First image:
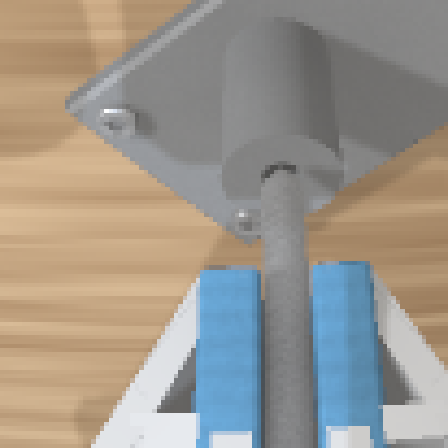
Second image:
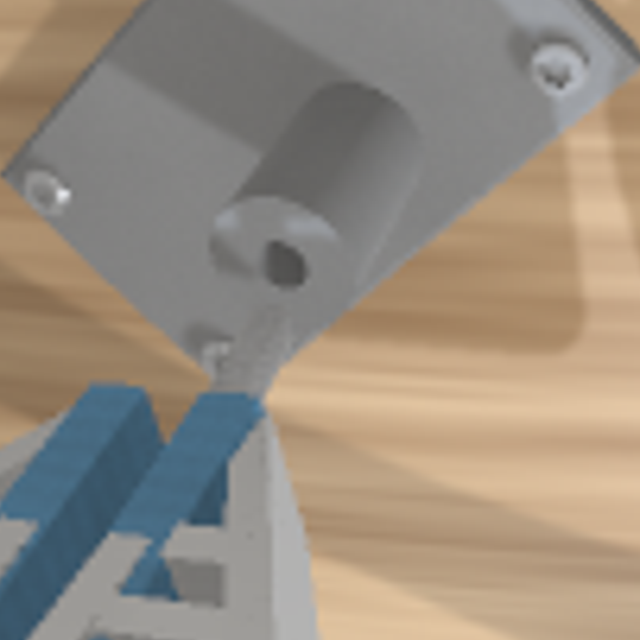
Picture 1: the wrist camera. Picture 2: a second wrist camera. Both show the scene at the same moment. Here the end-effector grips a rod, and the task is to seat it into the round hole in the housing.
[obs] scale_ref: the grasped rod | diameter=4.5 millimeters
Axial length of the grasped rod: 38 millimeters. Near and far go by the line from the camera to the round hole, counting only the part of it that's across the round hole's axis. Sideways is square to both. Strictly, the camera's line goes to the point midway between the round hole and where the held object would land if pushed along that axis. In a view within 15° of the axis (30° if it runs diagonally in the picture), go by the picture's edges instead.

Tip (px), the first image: (281, 172)
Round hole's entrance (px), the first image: (281, 178)
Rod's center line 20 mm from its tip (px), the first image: (286, 308)
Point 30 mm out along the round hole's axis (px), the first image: (289, 400)
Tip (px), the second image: (281, 308)
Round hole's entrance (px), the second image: (281, 265)
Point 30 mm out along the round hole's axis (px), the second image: (144, 493)
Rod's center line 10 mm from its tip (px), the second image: (242, 382)
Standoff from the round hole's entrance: 2.0 mm
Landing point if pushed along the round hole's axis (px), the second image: (289, 294)
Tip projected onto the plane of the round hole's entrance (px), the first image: (281, 159)
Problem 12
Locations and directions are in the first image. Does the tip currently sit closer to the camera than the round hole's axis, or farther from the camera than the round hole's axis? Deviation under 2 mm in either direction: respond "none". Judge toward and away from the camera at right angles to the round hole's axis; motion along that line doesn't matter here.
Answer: Closer
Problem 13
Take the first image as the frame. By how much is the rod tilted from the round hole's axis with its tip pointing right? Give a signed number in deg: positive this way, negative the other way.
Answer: 0
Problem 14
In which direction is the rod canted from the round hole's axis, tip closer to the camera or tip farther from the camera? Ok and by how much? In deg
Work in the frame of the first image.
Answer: 3 degrees farther
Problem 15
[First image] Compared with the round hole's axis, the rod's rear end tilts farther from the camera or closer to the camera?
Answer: Closer
